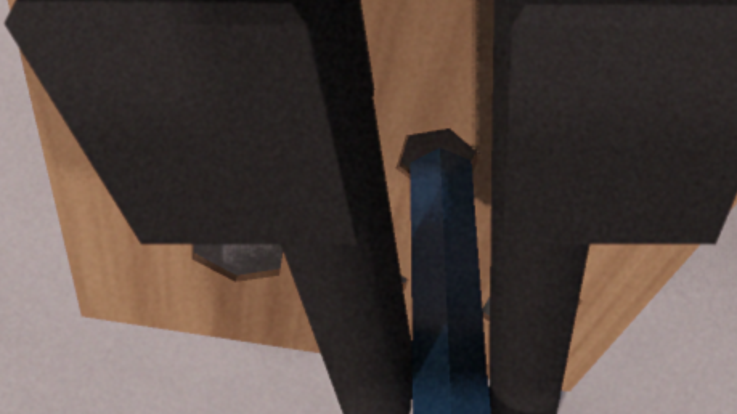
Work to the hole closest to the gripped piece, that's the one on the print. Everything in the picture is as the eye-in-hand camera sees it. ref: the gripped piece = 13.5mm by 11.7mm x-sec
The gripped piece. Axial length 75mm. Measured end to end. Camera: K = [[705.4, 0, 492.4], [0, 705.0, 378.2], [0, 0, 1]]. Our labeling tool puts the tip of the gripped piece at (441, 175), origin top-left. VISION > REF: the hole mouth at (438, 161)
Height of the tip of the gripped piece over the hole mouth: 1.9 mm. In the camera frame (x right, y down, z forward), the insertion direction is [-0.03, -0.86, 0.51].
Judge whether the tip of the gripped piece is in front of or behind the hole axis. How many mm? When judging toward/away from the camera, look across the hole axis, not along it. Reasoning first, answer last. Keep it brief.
Tip at (441, 175), hole at (438, 161)
Gap along the axis ≈ 1.9 mm
Pushed straight in, it lands at (441, 168)
Its miss has a component of 6.9 px away from the viewer
Scale that way ≈ 3.96 px/mm
Offset = 6.9 / 3.96 = 1.7 mm
So: 1.7 mm behind
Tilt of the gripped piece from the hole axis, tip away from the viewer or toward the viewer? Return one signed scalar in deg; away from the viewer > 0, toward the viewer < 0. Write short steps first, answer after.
If it were straight, the gripped piece would be seen about 43° from end-on
It's seen about 43° from end-on
Its rear end leans 43 - 43 = 0°
So: 0
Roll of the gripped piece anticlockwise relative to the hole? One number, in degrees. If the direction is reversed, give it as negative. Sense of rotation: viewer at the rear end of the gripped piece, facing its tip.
19
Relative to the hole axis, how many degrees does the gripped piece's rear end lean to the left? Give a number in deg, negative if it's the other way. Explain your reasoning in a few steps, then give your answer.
Tip at (441, 175)
50 mm back along its center line: (451, 397)
If it were straight, that would be at (440, 398)
The difference has a component of 10.7 px to the right
At about 6.33 px/mm, that's 10.7 / 6.33 = 1.7 mm
Its rear end leans asin(1.7 / 50) = 2° that way, so its tip points to the left
So: -2
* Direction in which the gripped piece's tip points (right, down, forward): [-0.07, -0.85, 0.52]
